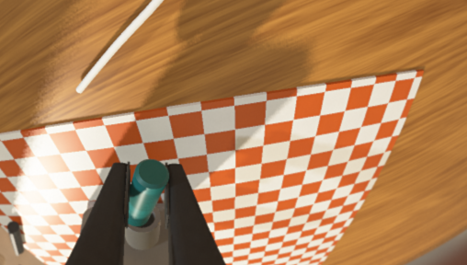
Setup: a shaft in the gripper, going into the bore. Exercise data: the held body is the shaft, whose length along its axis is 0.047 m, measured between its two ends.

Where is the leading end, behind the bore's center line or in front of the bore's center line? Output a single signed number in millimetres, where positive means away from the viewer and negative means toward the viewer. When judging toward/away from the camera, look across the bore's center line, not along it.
-5

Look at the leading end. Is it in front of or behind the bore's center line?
in front

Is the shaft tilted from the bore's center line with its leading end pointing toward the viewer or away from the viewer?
away

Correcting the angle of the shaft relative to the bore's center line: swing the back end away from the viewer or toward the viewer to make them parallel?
away

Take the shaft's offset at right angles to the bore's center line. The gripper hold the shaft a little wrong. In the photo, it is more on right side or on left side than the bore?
Left side

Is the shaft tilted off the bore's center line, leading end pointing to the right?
no
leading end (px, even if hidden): (135, 214)
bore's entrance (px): (141, 216)
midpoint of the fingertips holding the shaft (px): (147, 170)
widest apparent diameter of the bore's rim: 27 px
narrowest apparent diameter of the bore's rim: 23 px
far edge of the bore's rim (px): (141, 205)
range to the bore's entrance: 17.8 cm
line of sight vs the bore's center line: 29.7°
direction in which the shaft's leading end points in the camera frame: [-0.21, 0.65, 0.73]
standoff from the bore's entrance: 11 mm
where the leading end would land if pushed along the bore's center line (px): (136, 224)
